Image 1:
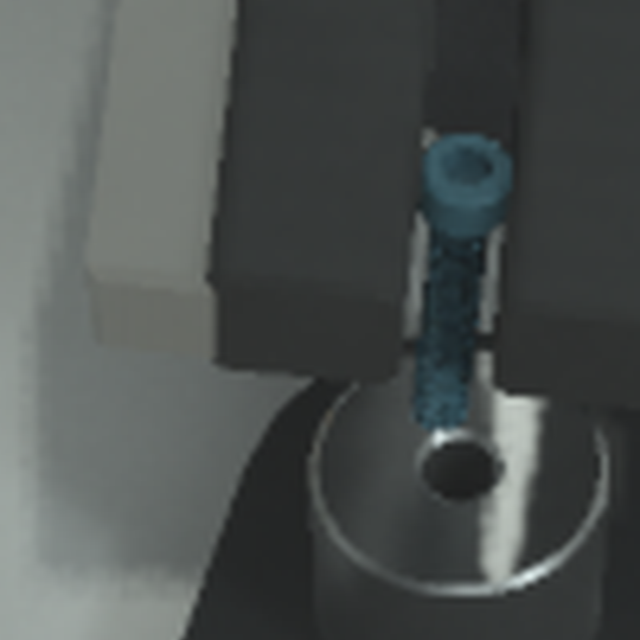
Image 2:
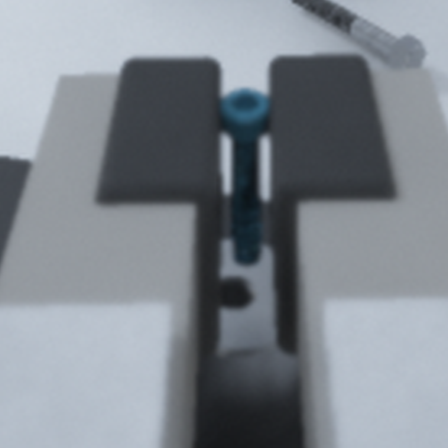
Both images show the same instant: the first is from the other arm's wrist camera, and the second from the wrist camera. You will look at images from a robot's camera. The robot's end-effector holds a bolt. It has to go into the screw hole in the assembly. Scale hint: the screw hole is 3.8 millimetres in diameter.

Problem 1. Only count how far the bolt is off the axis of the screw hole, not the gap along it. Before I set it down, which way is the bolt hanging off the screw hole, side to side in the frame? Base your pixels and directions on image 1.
Left
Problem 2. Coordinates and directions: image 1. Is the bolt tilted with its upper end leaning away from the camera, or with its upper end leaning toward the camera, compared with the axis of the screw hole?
Away
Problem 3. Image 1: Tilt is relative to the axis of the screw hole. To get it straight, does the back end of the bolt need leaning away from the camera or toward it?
Toward the camera
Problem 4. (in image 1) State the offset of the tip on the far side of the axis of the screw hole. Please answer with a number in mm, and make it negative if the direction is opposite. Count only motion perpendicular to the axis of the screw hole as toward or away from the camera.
0
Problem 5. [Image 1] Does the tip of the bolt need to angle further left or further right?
Further right
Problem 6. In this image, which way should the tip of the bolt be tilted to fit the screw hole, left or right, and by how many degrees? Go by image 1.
Right, 4 degrees
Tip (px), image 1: [439, 410]
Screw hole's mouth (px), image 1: [459, 465]
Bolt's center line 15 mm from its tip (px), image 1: [460, 222]
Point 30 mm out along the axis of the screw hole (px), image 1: [462, 112]
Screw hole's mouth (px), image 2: [233, 292]
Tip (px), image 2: [246, 256]
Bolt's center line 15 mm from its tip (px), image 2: [245, 138]
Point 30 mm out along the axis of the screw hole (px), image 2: [250, 39]
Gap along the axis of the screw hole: 5 mm
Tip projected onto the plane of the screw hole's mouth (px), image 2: [244, 294]
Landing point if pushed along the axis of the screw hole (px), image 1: [439, 462]
